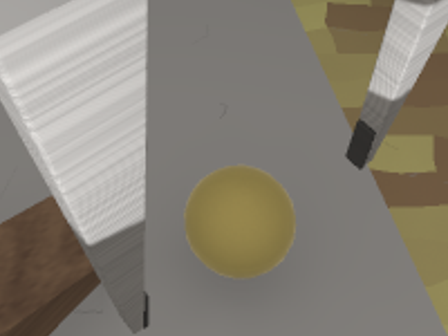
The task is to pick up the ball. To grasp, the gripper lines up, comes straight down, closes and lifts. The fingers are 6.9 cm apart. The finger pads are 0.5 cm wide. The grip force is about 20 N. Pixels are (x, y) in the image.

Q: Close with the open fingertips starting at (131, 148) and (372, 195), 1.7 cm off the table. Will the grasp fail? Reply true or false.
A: true
